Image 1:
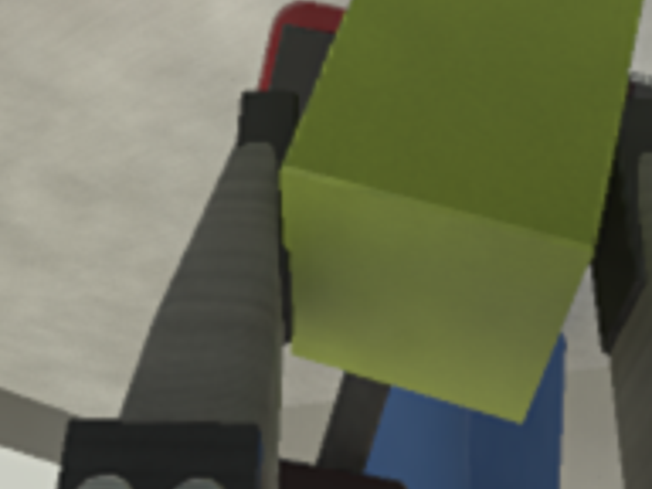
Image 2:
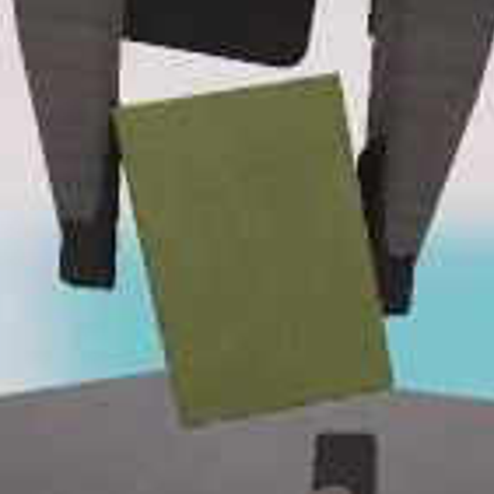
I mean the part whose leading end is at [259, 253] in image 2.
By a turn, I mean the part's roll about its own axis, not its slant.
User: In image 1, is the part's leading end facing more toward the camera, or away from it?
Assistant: Away
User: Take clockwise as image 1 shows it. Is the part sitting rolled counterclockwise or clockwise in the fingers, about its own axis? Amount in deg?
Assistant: Clockwise, 16°
